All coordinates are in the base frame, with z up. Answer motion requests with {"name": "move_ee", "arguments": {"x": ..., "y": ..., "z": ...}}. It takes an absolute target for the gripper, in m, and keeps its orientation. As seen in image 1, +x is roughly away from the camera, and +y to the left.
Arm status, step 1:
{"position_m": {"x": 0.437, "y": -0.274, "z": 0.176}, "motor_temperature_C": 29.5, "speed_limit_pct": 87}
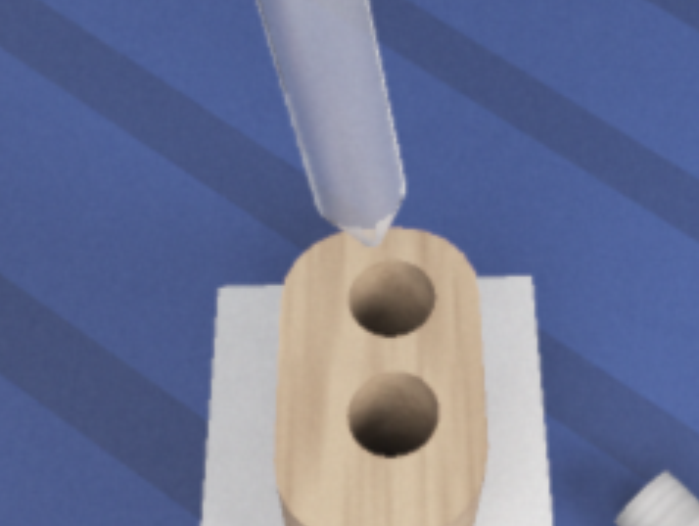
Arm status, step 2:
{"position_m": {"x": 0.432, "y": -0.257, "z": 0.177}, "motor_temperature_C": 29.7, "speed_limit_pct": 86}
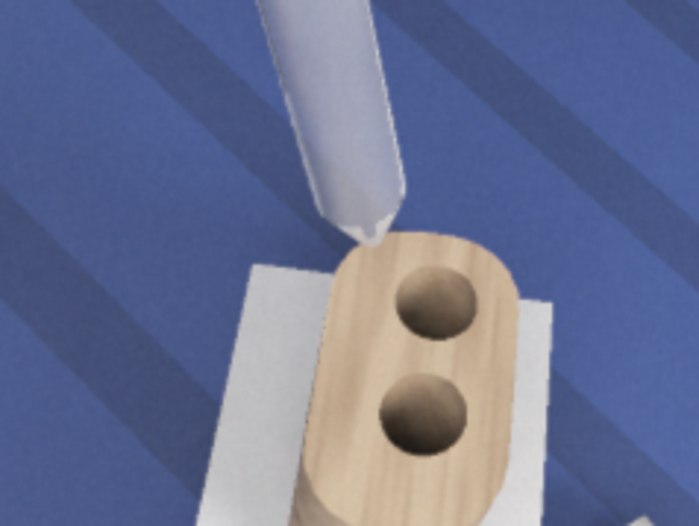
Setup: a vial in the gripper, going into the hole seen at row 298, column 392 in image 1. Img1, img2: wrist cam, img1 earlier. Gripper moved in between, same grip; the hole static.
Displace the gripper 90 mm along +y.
{"name": "move_ee", "arguments": {"x": 0.432, "y": -0.167, "z": 0.177}}
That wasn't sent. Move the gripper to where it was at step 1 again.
{"name": "move_ee", "arguments": {"x": 0.437, "y": -0.274, "z": 0.176}}
